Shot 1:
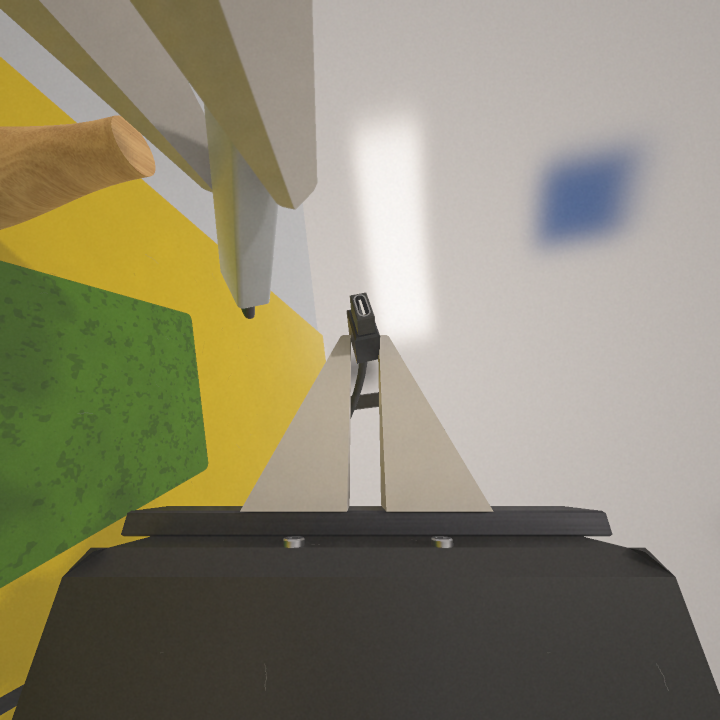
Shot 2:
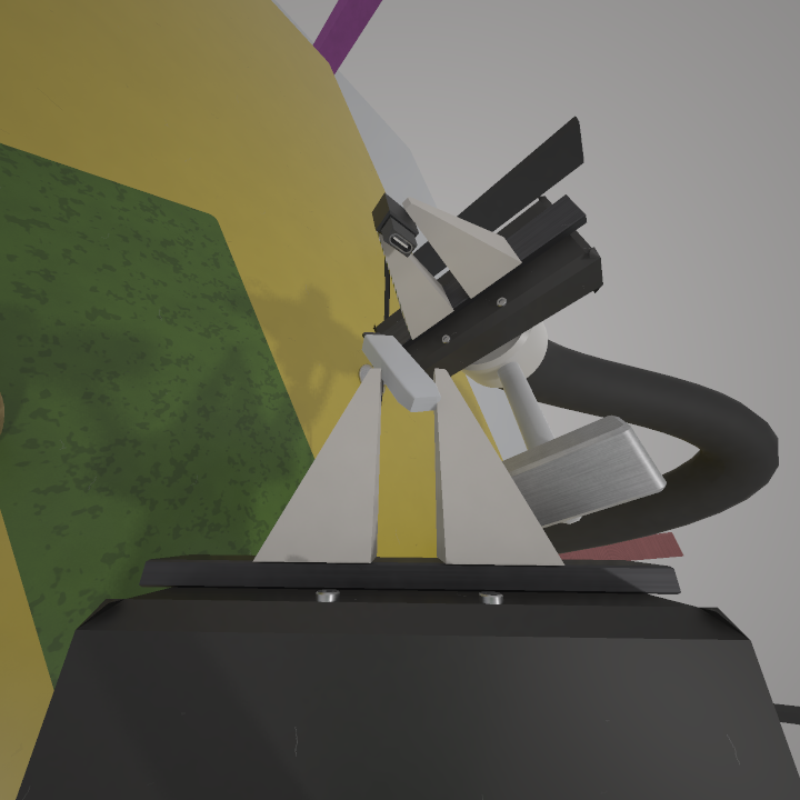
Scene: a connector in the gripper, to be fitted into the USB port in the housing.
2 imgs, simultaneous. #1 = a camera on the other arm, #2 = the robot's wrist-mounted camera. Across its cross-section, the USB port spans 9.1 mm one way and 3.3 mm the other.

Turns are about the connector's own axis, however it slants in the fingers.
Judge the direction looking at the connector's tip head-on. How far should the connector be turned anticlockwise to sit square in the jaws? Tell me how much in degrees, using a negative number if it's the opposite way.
-16
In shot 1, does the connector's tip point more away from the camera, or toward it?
Away
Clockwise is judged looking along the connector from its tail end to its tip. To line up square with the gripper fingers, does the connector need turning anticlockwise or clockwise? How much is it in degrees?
Anticlockwise, 16°
